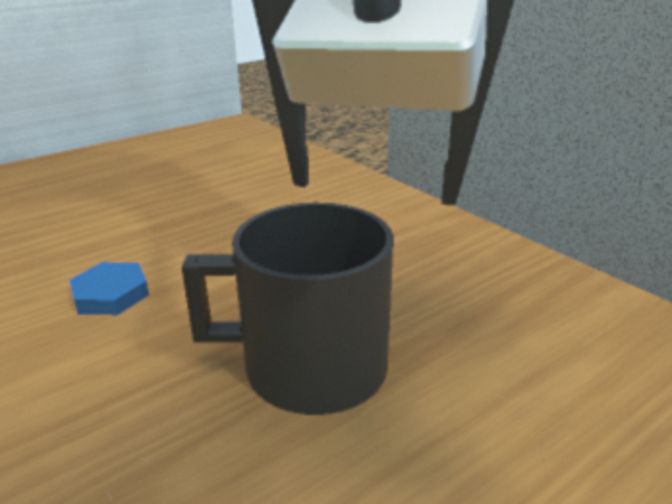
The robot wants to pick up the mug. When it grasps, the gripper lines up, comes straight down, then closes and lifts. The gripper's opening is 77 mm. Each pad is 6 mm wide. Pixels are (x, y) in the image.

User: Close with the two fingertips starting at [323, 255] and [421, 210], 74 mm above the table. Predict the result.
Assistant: It's held firmly, and lifts cleanly.
